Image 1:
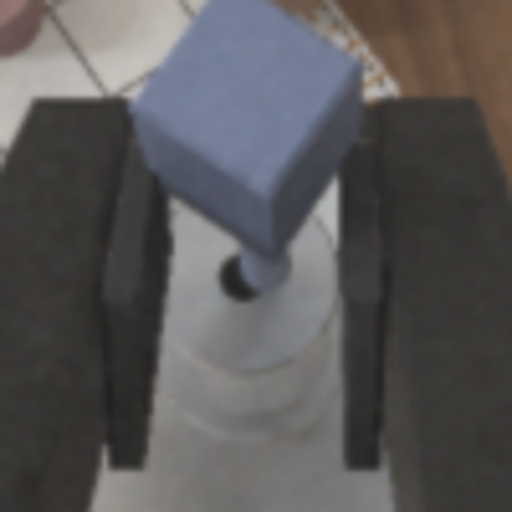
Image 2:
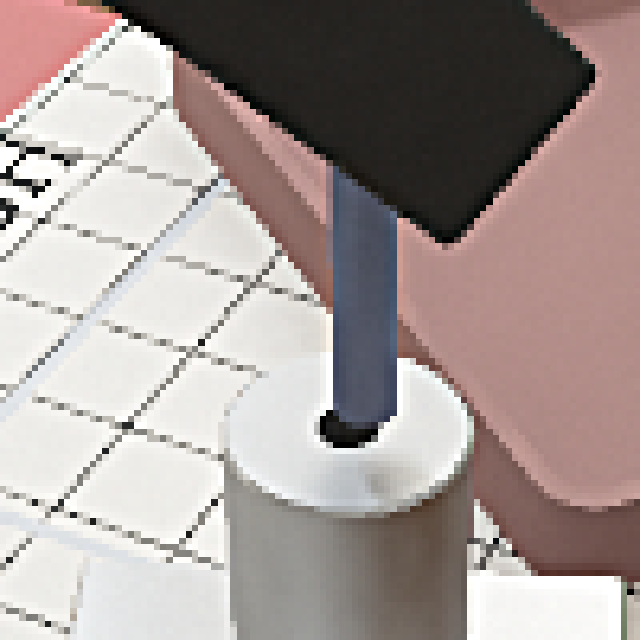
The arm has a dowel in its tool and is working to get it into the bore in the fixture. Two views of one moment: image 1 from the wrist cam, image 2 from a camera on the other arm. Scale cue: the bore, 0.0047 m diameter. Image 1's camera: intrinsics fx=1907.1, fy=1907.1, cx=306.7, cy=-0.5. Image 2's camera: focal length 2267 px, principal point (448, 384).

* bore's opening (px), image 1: (243, 277)
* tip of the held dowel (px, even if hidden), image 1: (266, 268)
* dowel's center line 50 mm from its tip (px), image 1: (251, 125)
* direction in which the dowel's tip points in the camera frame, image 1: [0.00, 0.33, 0.95]
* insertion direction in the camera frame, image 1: [0.00, 0.33, 0.95]
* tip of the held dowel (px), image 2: (366, 413)
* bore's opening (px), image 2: (348, 426)
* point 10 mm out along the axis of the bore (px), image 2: (346, 317)
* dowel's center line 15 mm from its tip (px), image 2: (364, 240)
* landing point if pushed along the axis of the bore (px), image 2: (366, 443)
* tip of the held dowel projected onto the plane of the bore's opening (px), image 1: (267, 274)
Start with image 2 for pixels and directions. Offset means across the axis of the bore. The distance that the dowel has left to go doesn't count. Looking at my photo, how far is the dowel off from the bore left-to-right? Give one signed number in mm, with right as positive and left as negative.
+1 mm
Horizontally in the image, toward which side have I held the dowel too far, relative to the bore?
The right.
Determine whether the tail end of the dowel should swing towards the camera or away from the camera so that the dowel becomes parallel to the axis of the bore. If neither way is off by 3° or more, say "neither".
neither
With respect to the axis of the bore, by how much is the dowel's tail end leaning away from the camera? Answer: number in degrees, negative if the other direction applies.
+0.2
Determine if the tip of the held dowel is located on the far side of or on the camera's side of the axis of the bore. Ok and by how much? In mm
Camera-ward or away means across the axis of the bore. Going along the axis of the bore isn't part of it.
camera's side, 2 mm
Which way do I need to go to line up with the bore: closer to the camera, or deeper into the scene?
Deeper into the scene.
